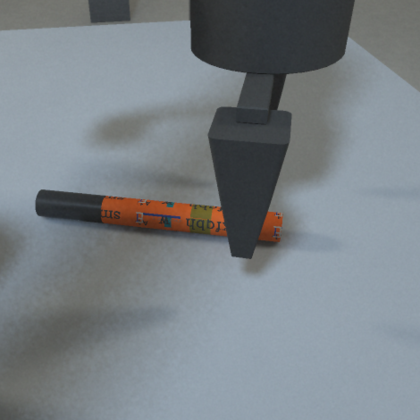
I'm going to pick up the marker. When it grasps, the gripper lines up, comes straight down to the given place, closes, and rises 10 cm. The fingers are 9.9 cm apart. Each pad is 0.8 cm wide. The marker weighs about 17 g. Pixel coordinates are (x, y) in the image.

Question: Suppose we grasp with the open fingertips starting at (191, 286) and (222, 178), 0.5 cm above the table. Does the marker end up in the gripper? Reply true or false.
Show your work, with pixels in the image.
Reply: Way in: clear.
The fingers overlap it by 1.1 cm from their tips.
Width at the pads: 1.5 cm
Once gripped, the pads press on it head-on.
Weight: about 17 g
Center of mass: (155, 214), 3.1 cm horizontally from the middle of where it's gripped
The pads can hold that.
Answer: true
